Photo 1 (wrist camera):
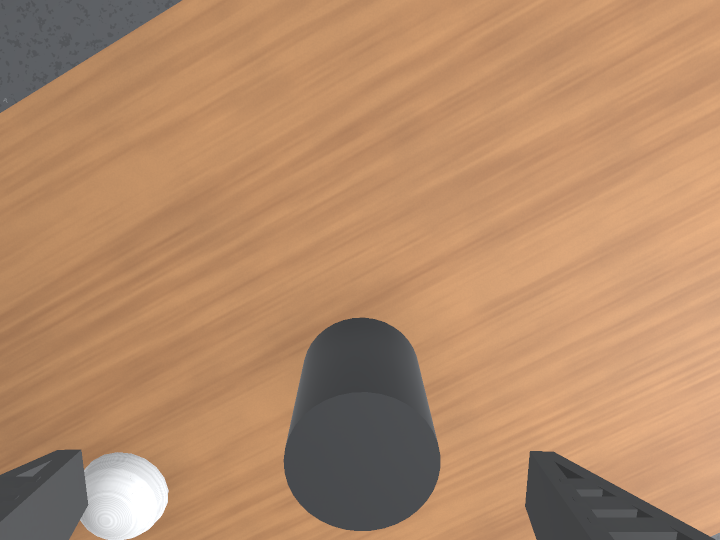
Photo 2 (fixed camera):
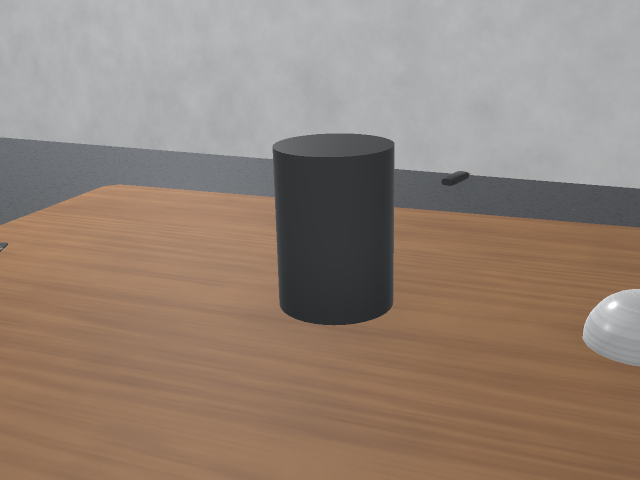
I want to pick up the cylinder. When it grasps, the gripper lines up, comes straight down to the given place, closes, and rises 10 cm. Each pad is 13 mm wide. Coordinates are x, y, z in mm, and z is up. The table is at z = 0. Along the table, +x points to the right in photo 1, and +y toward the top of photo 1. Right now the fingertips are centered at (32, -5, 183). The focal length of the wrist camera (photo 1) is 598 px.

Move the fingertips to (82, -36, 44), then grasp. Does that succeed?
No

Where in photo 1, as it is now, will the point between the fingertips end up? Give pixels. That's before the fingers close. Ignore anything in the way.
(447, 354)

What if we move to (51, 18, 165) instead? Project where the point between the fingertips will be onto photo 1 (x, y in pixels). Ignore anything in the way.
(398, 340)

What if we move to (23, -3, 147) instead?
(282, 391)

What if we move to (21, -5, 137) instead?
(280, 380)

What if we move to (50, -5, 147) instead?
(390, 397)
